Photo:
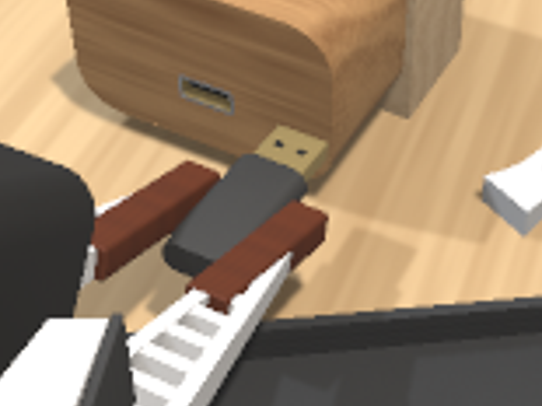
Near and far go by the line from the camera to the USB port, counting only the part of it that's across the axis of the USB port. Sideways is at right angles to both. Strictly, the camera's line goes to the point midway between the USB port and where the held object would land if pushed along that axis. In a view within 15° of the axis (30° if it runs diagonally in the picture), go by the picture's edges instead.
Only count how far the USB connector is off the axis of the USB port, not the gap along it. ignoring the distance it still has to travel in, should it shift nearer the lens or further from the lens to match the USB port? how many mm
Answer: further from the lens, 16 mm
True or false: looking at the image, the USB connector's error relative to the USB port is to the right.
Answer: True
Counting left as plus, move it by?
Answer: 23 mm
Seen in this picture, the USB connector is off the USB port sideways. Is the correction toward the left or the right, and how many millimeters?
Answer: Toward the left, 23 mm
